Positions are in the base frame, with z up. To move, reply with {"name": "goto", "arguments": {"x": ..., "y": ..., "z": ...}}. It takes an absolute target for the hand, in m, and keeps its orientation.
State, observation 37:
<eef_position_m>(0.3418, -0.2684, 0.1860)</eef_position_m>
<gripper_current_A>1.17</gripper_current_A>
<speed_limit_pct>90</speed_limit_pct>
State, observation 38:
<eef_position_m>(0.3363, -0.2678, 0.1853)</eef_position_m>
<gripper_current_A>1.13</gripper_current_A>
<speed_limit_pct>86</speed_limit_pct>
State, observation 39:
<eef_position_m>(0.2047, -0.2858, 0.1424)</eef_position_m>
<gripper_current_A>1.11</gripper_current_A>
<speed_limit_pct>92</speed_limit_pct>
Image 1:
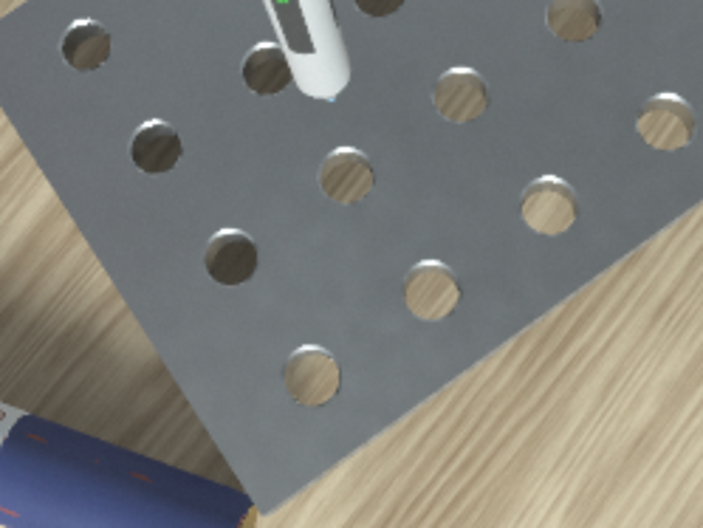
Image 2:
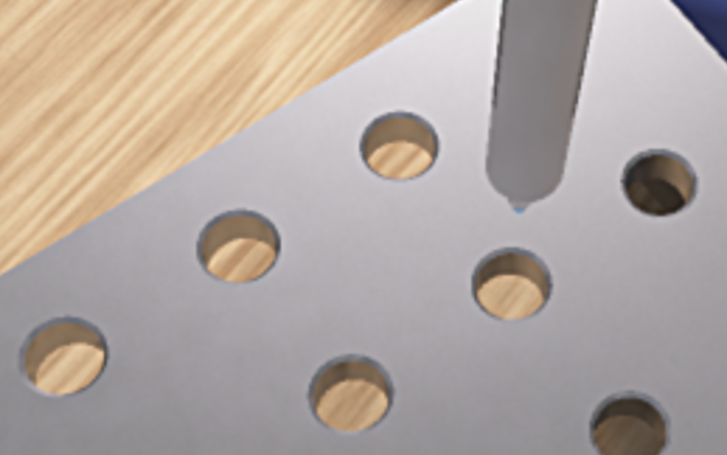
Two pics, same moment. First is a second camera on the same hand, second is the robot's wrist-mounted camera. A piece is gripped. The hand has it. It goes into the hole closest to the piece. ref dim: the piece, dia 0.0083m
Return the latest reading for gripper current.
1.11 A

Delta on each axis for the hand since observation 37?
(-0.1371, -0.0174, -0.0436)
